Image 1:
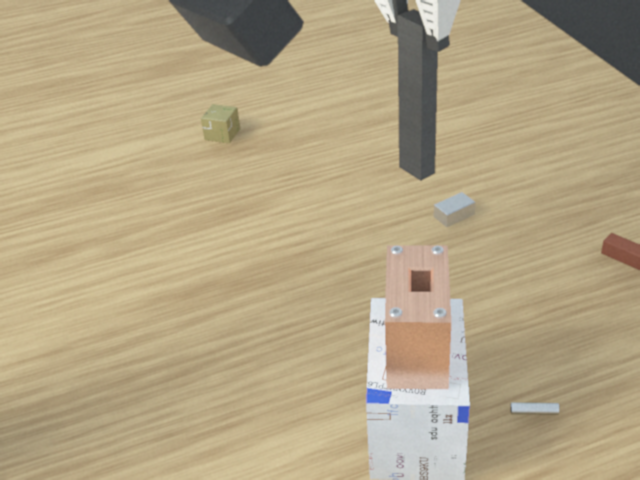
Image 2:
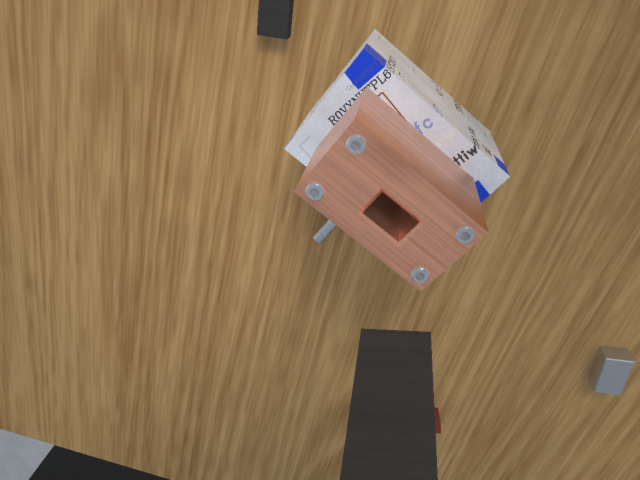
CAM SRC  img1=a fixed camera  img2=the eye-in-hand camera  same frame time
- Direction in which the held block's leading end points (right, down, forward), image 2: [0.16, -0.47, 0.87]
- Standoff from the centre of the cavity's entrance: 67.2 mm
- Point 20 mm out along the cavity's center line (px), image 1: (421, 250)
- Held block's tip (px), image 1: (416, 170)
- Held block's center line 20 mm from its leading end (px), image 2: (392, 412)
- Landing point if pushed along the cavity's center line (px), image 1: (416, 275)
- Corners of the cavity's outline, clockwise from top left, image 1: (410, 268), (431, 268), (431, 290), (410, 290)
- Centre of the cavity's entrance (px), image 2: (390, 219)
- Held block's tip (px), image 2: (395, 345)
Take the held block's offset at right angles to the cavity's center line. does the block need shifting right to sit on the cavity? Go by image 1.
yes
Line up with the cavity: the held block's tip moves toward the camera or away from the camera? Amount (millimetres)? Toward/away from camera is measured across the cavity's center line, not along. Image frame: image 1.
Toward, 2.7 mm
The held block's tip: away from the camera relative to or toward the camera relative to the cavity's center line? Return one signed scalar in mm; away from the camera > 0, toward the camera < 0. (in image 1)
+2.7
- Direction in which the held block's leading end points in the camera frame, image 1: [0.07, 0.77, 0.64]
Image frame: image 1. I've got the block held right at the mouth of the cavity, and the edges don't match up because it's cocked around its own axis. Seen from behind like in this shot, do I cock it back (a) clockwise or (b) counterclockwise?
a
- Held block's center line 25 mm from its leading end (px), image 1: (417, 125)
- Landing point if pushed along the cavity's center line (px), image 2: (401, 218)
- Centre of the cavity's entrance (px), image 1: (421, 279)
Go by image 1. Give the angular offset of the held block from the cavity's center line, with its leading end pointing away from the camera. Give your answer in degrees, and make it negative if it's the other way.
0
